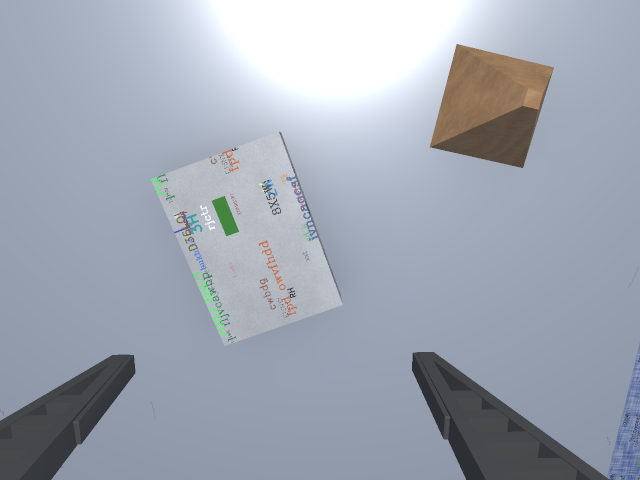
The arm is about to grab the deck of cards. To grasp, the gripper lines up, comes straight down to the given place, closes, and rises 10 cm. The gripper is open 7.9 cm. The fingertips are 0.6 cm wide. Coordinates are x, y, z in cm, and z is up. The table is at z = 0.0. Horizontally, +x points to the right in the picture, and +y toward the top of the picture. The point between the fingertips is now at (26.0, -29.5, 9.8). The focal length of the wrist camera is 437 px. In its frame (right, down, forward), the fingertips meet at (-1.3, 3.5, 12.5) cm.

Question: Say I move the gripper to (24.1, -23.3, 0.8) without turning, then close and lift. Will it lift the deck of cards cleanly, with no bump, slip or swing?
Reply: No.
